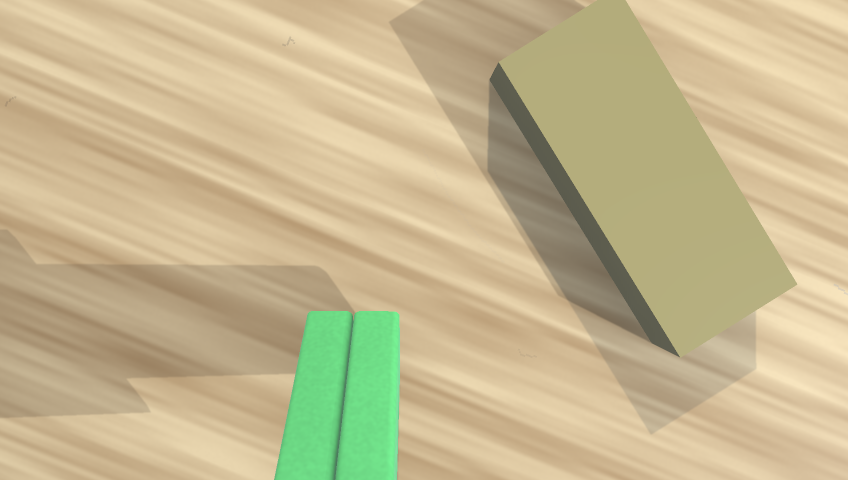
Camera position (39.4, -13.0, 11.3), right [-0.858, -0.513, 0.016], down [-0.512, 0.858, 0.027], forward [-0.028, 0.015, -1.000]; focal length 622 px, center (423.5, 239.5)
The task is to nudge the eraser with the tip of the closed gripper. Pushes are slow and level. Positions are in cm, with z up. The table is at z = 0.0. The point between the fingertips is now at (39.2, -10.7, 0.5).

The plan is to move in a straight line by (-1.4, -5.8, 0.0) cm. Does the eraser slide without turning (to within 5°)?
No

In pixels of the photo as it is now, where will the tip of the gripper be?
(597, 97)

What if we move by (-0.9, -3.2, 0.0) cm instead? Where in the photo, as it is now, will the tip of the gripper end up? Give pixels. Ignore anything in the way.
(494, 211)
